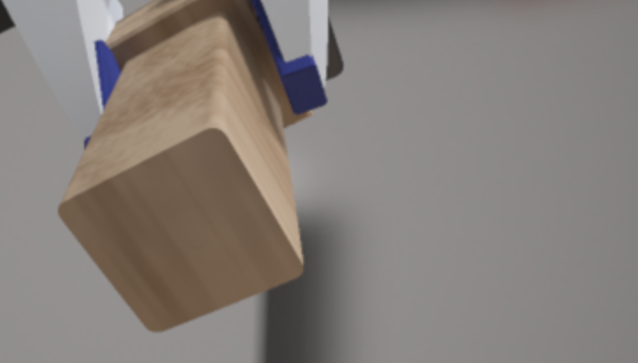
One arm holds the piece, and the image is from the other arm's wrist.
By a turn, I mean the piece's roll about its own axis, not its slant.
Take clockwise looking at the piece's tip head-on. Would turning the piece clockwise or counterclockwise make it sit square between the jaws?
clockwise
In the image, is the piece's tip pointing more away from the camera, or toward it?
toward
